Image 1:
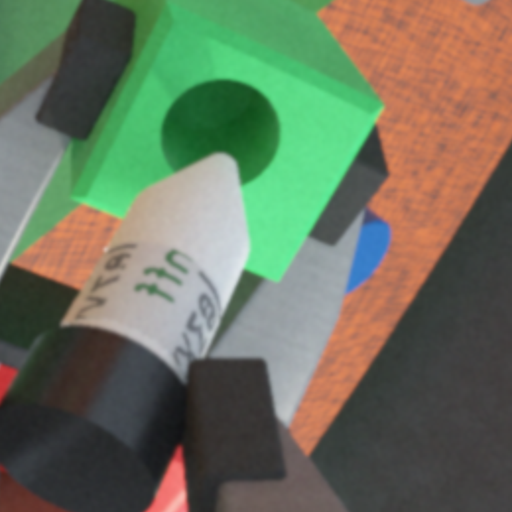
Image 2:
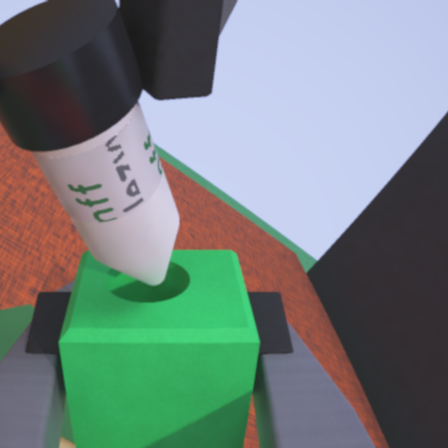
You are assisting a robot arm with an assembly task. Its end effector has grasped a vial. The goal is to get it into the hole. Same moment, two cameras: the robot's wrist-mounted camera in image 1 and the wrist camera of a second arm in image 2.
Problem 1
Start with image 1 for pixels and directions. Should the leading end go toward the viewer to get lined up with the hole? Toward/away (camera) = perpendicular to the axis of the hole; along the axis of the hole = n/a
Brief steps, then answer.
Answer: Image 1: leading end at (222, 165), hole at (221, 136)
Image 2: leading end at (154, 276), hole at (147, 278)
Let g be the gap along the axis, d the offset away from image 1's camera, and s the offset to the right in image 1
s ≈ -1.1 mm
In image 1 it looks 4.3 mm out along the axis: 0.4 g + 0.92 d + 0.01 s = 4.3
In image 2 it looks 0.5 mm out along the axis: 0.85 g - 0.39 d + 0.34 s = 0.5
Solving: g = 2.6 mm, d = 3.5 mm
So: Yes

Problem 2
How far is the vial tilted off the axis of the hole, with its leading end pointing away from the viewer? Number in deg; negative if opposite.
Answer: -7
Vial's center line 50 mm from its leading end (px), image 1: (95, 415)
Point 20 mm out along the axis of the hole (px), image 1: (238, 193)
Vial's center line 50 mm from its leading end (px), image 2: (61, 76)
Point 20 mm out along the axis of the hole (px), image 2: (146, 191)
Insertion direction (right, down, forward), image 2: [0.00, 0.86, 0.50]
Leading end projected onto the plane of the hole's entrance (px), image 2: (154, 287)
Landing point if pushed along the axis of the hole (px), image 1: (220, 158)

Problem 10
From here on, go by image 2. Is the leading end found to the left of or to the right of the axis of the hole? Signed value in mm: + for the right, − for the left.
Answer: +1.6
